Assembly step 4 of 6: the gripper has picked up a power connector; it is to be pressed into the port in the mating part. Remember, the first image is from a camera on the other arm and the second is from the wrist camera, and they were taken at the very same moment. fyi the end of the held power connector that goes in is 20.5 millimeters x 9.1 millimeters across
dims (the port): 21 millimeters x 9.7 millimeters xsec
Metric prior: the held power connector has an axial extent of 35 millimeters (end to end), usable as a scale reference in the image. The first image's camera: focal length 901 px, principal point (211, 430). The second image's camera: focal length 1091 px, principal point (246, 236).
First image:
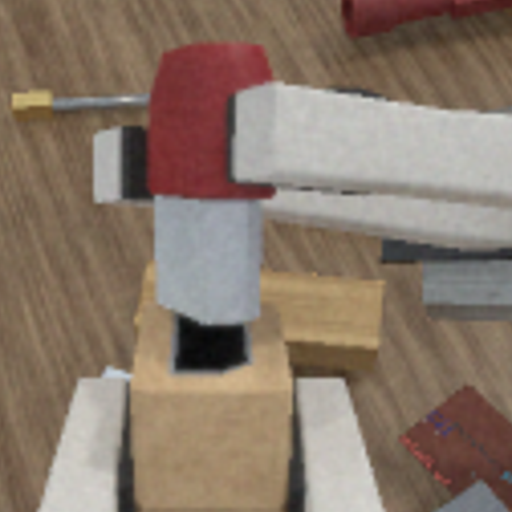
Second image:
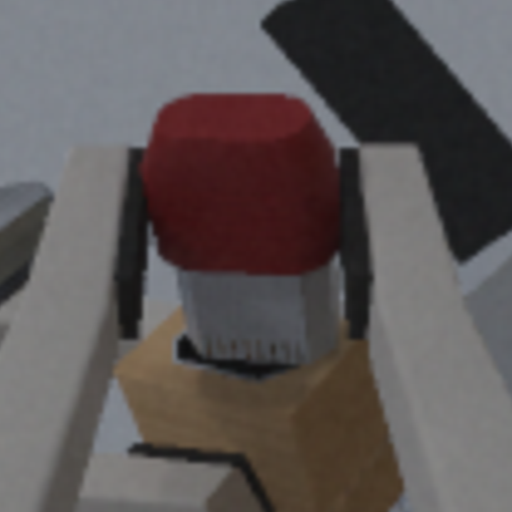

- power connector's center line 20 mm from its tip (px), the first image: (210, 168)
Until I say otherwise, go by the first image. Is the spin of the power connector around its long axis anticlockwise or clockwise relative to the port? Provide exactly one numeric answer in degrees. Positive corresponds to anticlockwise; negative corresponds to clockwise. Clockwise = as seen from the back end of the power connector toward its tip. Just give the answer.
23
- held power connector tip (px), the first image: (209, 312)
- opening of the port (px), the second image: (237, 347)
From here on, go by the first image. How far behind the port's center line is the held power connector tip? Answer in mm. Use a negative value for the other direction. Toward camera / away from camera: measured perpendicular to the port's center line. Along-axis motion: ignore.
5
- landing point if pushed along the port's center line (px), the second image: (267, 352)
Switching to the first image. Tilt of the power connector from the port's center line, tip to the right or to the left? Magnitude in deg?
left, 1 deg
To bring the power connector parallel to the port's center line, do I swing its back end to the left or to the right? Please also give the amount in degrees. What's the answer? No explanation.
left, 1 deg
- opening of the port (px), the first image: (211, 341)
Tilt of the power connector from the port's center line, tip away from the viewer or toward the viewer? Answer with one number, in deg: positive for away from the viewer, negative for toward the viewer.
-12
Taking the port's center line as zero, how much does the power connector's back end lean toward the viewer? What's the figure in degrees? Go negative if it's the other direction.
-12
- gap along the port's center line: 2 mm
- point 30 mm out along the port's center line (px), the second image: (172, 159)
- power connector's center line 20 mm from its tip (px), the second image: (246, 219)
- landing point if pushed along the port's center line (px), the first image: (209, 328)
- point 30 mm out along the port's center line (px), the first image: (211, 118)
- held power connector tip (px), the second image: (262, 339)
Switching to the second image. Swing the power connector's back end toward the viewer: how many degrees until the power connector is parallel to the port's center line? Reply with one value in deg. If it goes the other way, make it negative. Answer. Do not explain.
-9
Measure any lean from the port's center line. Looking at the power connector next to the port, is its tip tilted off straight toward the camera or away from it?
Its tip is tilted off away from the camera.
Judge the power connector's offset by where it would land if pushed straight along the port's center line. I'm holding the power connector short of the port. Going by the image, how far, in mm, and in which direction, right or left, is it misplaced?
4 mm, right
